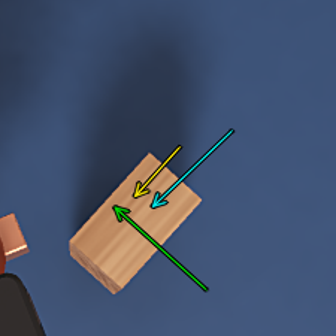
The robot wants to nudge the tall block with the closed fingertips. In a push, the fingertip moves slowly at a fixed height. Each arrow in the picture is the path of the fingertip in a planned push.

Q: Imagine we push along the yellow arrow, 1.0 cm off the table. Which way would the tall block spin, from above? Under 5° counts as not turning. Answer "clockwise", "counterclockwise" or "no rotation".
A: counterclockwise
